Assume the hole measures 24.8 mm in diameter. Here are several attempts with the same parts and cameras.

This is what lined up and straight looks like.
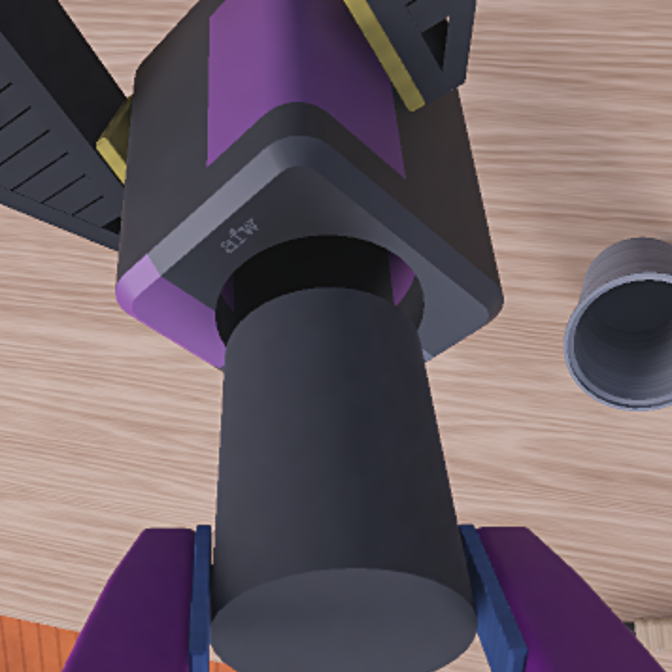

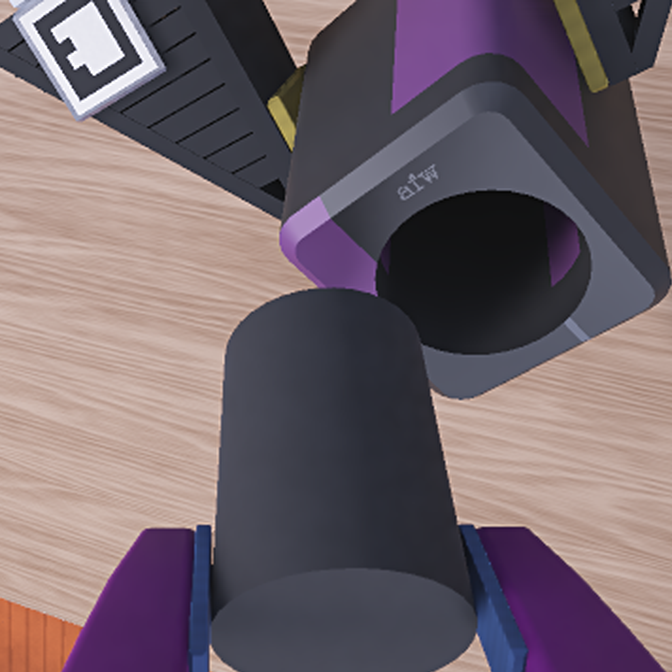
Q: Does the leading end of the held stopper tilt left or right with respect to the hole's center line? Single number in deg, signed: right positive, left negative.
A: -7.0
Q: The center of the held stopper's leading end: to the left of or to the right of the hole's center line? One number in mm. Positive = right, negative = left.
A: -17.9
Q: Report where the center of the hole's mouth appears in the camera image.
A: (480, 278)

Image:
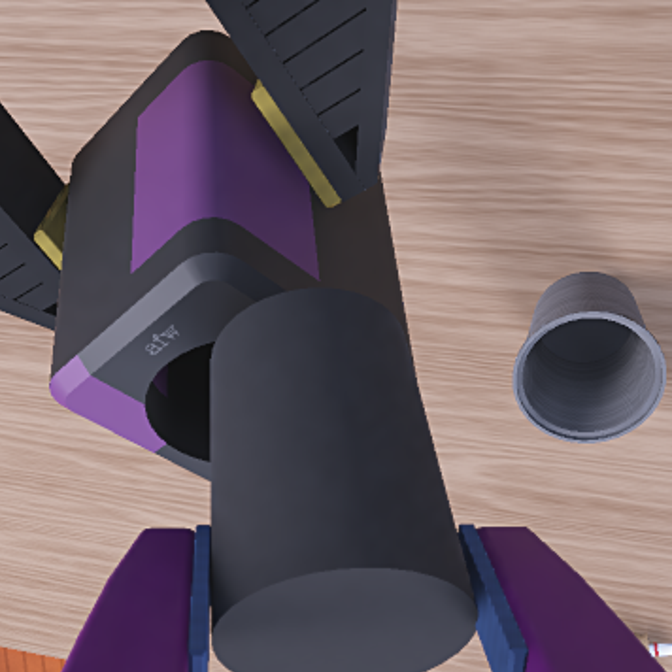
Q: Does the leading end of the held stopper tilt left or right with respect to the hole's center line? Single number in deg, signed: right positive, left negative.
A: -1.5
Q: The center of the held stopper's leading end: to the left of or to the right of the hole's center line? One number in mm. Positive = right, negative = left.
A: +8.1
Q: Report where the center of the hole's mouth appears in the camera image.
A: (243, 406)

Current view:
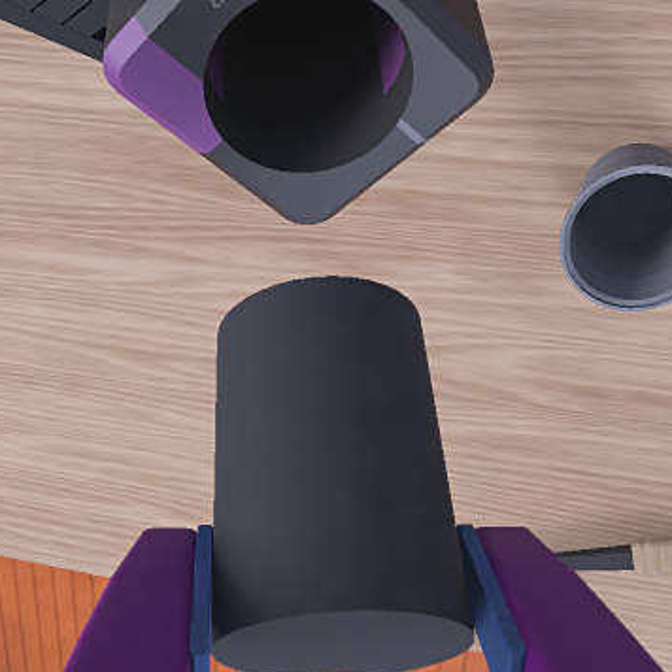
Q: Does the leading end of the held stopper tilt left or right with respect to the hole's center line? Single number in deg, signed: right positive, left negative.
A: -0.2
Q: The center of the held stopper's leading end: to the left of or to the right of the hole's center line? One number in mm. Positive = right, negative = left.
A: -0.9
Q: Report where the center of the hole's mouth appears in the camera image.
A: (307, 86)

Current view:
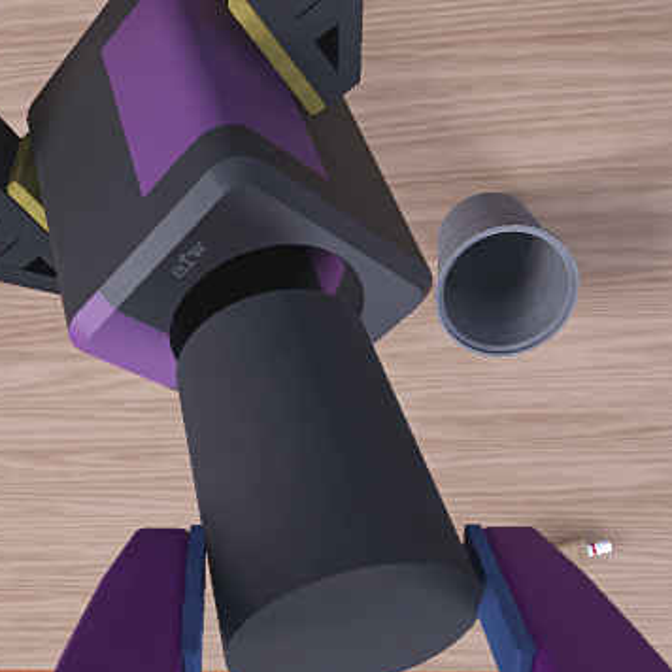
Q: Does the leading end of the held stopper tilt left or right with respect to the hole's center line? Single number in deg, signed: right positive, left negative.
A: +1.6
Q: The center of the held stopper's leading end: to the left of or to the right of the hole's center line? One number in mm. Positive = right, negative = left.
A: -1.0
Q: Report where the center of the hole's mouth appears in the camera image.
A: (267, 322)

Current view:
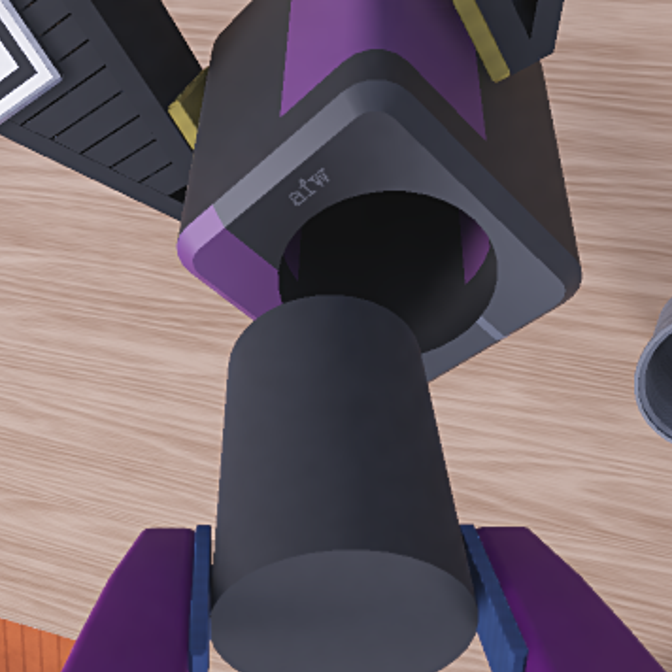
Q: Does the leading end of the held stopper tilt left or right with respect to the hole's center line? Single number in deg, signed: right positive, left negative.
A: -4.3
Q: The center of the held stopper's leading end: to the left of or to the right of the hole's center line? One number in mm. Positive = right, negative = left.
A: -6.9
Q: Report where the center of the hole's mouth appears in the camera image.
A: (385, 281)

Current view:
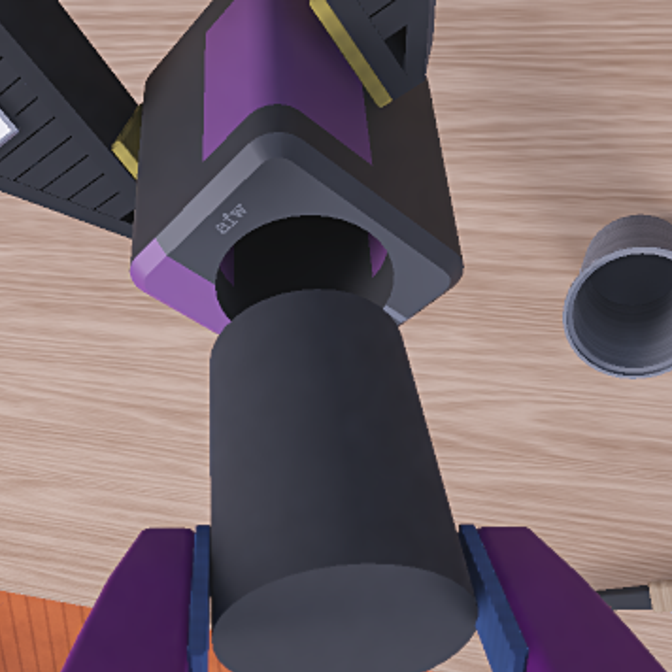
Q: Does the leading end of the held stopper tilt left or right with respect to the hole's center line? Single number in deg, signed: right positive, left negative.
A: -3.4
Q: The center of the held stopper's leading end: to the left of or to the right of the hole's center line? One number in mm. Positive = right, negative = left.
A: -0.3
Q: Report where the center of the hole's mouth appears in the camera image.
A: (304, 285)
